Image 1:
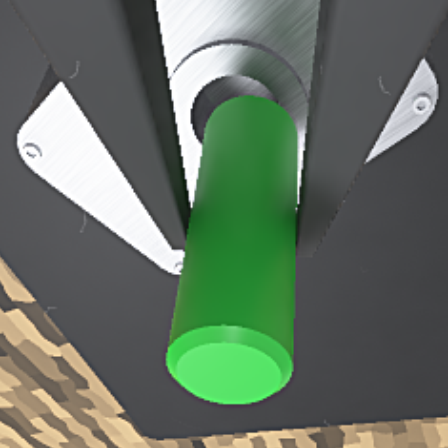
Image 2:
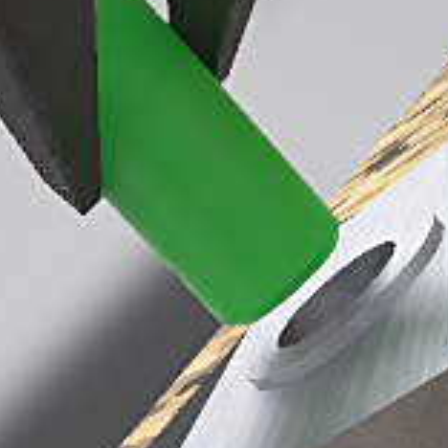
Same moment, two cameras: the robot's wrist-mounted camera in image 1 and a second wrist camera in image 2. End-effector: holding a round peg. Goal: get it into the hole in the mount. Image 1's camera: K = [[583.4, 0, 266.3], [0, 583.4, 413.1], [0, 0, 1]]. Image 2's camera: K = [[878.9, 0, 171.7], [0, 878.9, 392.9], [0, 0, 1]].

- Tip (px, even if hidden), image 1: [251, 137]
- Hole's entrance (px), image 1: [236, 122]
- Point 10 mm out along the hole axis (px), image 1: [233, 146]
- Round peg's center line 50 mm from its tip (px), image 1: [237, 286]
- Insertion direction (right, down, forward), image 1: [0.04, -0.85, 0.53]
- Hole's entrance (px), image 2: [334, 294]
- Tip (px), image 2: [288, 282]
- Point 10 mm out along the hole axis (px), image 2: [290, 245]
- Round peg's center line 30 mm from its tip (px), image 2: [150, 129]
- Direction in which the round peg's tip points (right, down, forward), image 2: [0.68, 0.71, 0.17]
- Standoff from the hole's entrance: 6.4 mm
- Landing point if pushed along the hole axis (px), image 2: [316, 313]
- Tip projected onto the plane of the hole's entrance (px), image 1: [253, 121]
